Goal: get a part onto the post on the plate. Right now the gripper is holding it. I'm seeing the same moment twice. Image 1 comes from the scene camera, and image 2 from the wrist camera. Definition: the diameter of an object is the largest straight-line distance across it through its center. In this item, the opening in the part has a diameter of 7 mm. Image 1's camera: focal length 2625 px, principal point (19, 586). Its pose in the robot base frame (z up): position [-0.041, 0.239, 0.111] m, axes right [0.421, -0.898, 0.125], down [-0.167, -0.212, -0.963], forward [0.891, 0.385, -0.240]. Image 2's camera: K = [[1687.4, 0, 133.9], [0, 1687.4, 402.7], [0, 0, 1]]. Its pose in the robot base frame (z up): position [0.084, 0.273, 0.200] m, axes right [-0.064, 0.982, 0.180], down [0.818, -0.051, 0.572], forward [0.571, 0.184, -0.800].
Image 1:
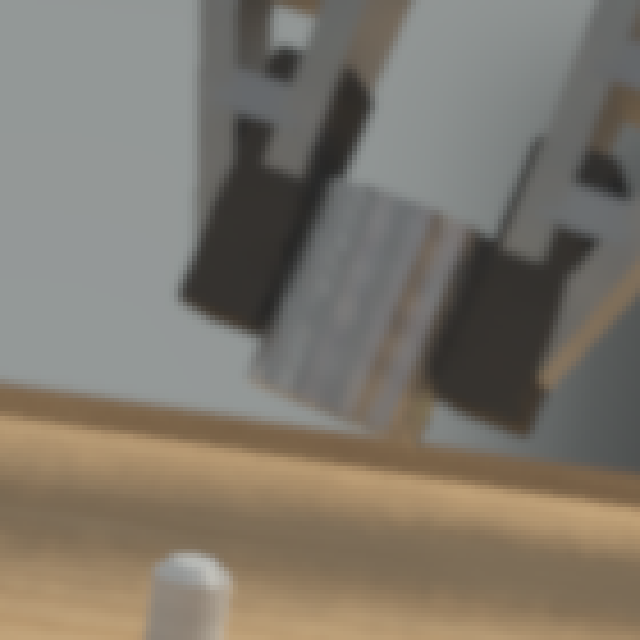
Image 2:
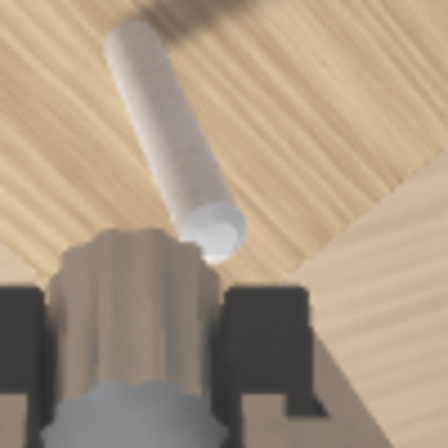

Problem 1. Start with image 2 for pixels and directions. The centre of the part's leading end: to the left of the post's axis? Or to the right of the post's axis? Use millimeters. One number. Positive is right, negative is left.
-8.7
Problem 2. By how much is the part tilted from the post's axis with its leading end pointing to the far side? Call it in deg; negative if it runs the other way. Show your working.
Leading end at (134, 289)
10 mm back along its center line: (134, 375)
If it were straight, that would be at (156, 352)
The difference has a component of 16.3 px to the far side
At about 9.84 px/mm, that's 16.3 / 9.84 = 1.7 mm
Its tail end leans asin(1.7 / 10) = 10° that way, so its leading end points to the near side
Final answer: -10
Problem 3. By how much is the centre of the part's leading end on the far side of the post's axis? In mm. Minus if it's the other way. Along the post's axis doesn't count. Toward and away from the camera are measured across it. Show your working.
Image 2: leading end at (134, 289), post at (217, 239)
Image 1: leading end at (331, 413), post at (194, 560)
Let g be the gap along the axis, d the offset away from image 2's camera, and s the offset to the right in image 2
s ≈ -8.7 mm
In image 2 it looks 1.0 mm out along the axis: 0.54 g + 0.84 d + 0.04 s = 1.0
In image 1 it looks 13.2 mm out along the axis: 0.98 g + 0.22 d - 0.01 s = 13.2
Solving: g = 15.2 mm, d = -8.2 mm
Final answer: -8.2
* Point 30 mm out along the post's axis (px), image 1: (246, 206)
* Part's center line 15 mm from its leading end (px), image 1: (402, 237)
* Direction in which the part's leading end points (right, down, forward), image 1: [-0.37, 0.93, 0.07]
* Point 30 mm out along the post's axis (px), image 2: (296, 419)
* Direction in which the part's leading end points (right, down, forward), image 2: [0.00, -0.76, 0.65]
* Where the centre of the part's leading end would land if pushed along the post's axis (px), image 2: (105, 205)
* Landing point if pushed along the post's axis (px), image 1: (303, 597)
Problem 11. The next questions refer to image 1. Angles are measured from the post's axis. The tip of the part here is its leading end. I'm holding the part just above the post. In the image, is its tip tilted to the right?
No
